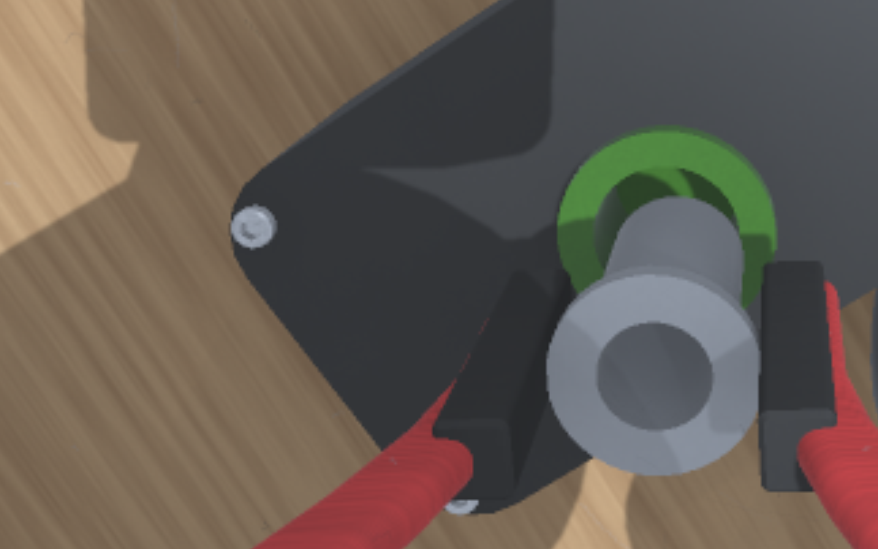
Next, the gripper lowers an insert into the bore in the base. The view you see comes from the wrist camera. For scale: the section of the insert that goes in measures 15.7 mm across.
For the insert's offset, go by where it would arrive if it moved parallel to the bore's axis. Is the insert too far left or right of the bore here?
right

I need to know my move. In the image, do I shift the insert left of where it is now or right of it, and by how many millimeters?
Left of it, 2.0 mm

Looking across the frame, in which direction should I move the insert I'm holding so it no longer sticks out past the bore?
To the left.

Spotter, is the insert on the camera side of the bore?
No

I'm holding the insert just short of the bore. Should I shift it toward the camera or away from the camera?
I should shift it toward the camera.

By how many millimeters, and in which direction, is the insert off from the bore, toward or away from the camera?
0.8 mm away from the camera
